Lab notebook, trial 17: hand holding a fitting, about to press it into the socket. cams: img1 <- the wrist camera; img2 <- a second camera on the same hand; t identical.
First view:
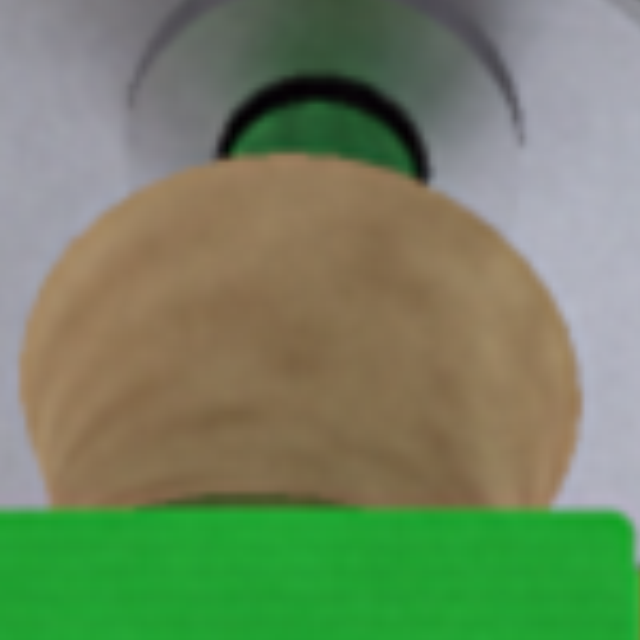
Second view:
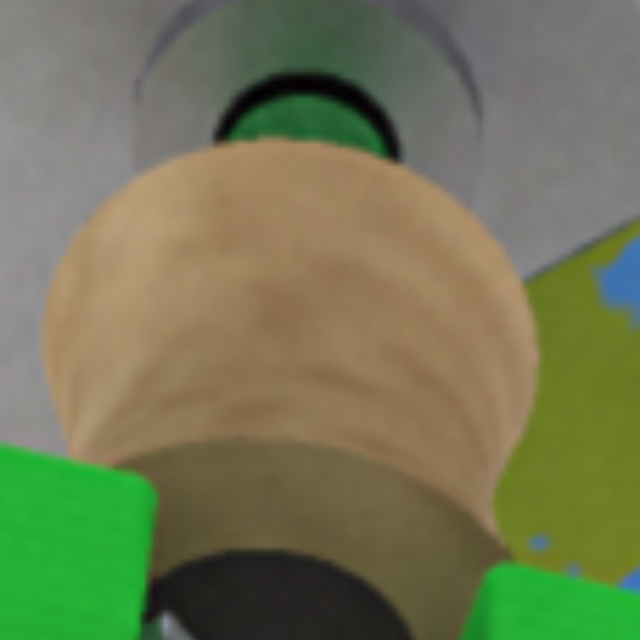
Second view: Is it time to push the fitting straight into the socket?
Yes. It's lined up and straight, so guide it straight in.
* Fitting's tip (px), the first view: (321, 185)
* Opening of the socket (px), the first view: (323, 171)
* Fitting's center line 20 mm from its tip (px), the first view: (298, 433)
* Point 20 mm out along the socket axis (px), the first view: (300, 416)
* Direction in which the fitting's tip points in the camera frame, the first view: [0.00, -0.71, 0.70]
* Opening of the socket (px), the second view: (307, 157)
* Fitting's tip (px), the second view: (306, 169)
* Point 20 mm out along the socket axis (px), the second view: (289, 373)
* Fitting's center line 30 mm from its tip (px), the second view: (278, 518)
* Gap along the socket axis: 1.3 mm
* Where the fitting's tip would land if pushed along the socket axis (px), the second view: (307, 157)
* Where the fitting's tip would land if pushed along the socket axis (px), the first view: (323, 171)
